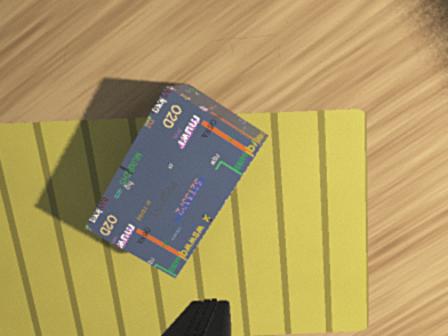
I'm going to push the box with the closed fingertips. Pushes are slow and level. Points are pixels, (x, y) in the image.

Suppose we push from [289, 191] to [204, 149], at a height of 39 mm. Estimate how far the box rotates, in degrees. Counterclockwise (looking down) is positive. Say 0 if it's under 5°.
25

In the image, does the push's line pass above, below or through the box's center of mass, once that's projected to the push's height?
Above it

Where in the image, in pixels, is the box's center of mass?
[182, 178]

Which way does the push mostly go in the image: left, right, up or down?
left
